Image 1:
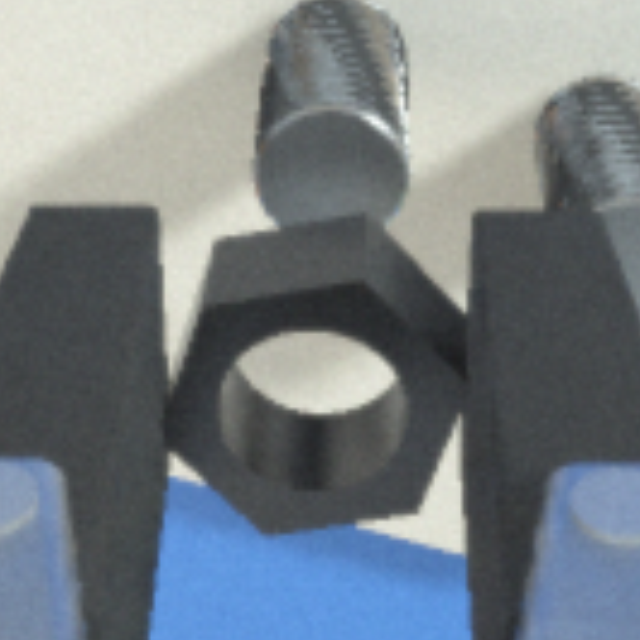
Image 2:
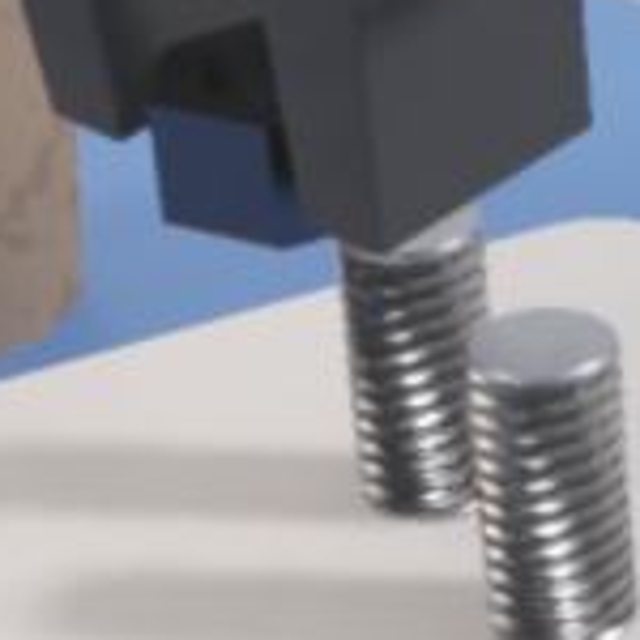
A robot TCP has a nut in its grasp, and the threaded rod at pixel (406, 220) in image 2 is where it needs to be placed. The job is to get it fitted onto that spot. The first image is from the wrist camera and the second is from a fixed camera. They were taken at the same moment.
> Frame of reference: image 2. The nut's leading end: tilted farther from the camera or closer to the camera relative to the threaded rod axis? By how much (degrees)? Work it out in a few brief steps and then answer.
Leading end at (297, 189)
10 mm back along its center line: (279, 44)
If it were straight, that would be at (281, 45)
The difference has a component of 1.3 px farther from the camera
At about 6.64 px/mm, that's 1.3 / 6.64 = 0.2 mm
Its back end leans asin(0.2 / 10) = 1° that way, so its leading end points closer to the camera
Answer: 1° closer

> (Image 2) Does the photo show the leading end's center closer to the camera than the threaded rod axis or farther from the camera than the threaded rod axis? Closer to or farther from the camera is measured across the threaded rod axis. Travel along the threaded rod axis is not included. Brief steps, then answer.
Image 2: leading end at (297, 189), threaded rod at (406, 220)
Image 1: leading end at (319, 338), threaded rod at (331, 178)
Let g be the gap along the axis, d the offset away from image 2's camera, and s the offset to the right in image 2
s ≈ -6.8 mm
In image 2 it looks 2.6 mm out along the axis: 0.9 g + 0.44 d = 2.6
In image 1 it looks -0.3 mm across the axis (right is positive): -0.8 d + 0.6 s = -0.3
Solving: g = 5.2 mm, d = -4.7 mm
Answer: closer
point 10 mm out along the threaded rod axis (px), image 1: (327, 255)
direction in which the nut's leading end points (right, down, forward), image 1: [0.04, -0.48, 0.88]
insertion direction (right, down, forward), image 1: [0.01, -0.48, 0.88]
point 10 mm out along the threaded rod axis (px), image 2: (393, 80)
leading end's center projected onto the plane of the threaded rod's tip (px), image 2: (305, 264)
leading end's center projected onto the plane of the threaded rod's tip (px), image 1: (321, 295)

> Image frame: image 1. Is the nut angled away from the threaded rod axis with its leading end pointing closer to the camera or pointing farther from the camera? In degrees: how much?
0°
